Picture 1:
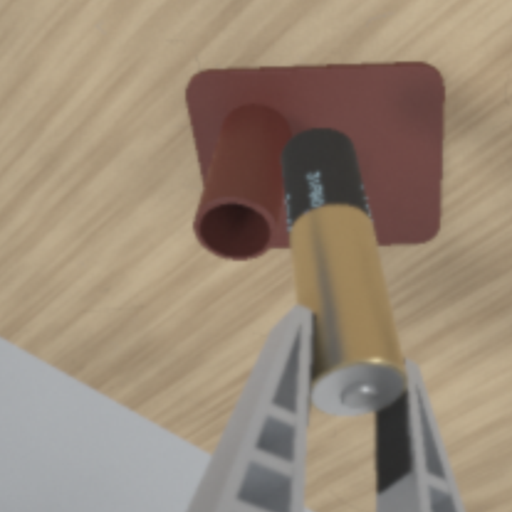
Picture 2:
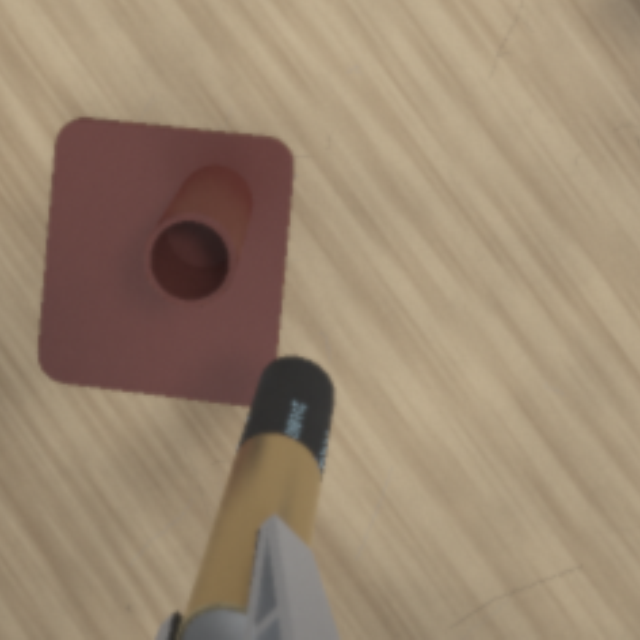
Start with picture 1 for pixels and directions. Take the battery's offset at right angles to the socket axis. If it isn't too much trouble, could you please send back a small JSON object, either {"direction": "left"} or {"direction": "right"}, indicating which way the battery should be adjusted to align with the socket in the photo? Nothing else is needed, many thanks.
{"direction": "left"}
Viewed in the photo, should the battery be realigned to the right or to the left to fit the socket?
Left
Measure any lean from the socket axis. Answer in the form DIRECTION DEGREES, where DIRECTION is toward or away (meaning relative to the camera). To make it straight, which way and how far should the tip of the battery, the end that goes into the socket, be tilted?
away 5
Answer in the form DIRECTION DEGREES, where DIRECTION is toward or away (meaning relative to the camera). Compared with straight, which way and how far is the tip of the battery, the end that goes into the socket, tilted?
toward 5
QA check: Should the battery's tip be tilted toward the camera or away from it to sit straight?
The tip should be tilted 5° away from the camera.
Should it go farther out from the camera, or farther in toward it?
Farther out from the camera, 26 mm.
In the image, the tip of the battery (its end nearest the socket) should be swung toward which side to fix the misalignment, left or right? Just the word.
right
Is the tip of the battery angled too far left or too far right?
Too far left
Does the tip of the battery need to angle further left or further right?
Further right
